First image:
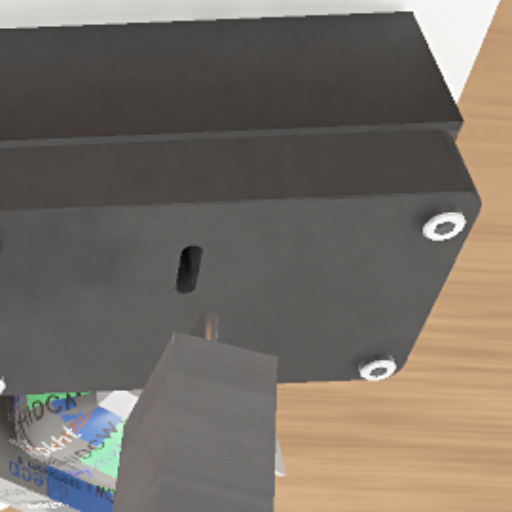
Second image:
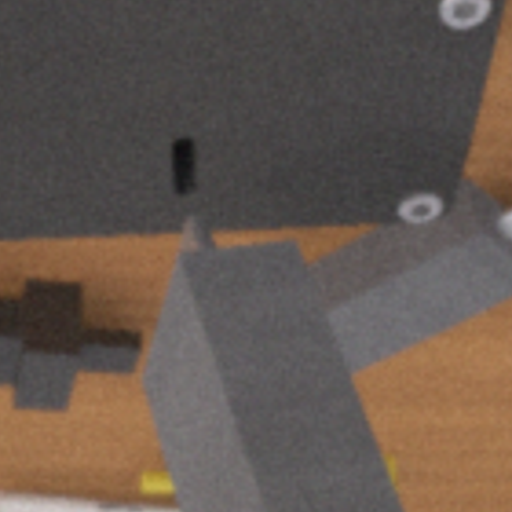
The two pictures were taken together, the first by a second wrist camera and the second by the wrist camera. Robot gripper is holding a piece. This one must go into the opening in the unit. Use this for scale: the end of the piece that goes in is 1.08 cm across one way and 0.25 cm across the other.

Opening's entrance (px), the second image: [184, 167]
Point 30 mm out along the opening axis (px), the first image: [221, 440]
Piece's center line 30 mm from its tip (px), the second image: [261, 451]
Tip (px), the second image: [189, 239]
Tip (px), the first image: [200, 330]
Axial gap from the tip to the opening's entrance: 11.5 mm
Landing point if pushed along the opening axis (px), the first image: [188, 270]
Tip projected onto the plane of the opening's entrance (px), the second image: [184, 167]
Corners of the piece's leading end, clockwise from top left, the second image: [188, 214], [206, 212], [191, 263], [173, 265]
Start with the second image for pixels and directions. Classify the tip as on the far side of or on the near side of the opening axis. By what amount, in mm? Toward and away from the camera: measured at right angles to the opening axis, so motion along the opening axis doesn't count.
0.0 mm
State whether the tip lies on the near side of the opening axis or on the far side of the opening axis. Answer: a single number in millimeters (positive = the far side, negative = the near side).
0.0
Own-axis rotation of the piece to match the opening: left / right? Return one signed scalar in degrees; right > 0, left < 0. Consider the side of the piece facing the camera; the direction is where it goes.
-11.3
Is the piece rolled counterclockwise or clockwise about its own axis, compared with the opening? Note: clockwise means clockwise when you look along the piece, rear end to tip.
Clockwise
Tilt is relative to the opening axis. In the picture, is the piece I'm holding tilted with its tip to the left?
Yes
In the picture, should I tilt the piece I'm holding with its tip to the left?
No
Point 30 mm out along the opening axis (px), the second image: [197, 370]
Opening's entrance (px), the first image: [188, 270]
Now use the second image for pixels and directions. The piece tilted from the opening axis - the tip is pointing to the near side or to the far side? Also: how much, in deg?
0.0 degrees
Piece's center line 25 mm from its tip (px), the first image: [188, 481]
